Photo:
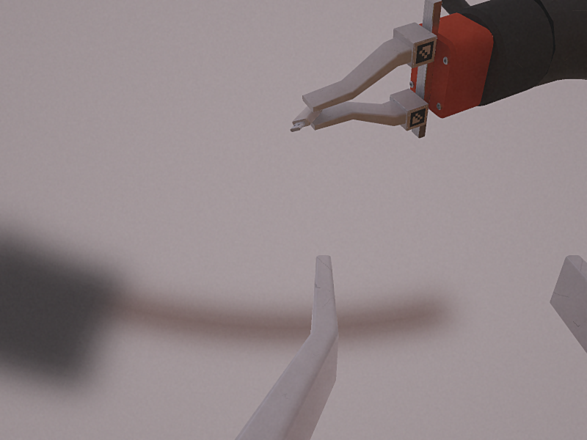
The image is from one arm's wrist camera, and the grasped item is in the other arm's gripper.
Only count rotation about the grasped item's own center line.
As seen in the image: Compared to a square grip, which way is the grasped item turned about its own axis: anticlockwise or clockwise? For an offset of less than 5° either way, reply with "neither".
anticlockwise
